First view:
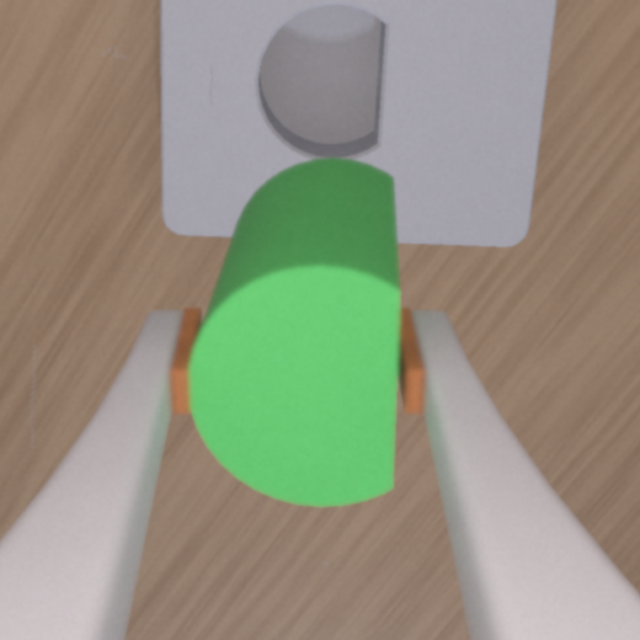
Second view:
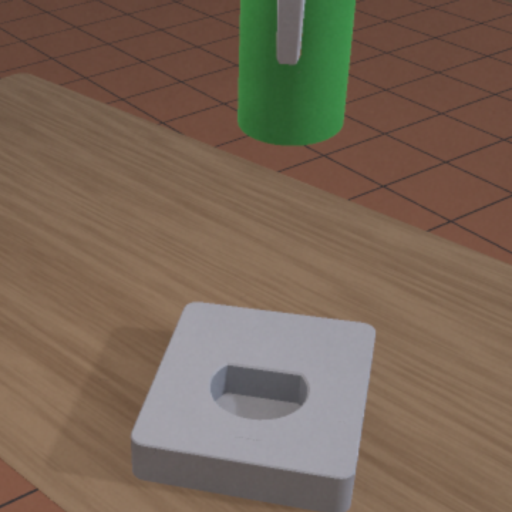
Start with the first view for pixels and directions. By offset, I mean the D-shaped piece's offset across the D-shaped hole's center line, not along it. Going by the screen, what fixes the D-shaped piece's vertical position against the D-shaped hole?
Bring it higher
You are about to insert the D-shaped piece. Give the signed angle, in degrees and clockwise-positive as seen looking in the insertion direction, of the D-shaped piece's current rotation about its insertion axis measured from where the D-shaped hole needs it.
-2°
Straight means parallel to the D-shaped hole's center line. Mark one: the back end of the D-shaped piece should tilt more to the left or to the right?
right
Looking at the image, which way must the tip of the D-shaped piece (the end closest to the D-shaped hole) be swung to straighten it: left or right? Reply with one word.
left
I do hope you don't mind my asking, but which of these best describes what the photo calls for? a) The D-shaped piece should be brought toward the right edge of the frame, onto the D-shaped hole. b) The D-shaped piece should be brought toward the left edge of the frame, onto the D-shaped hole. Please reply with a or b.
a
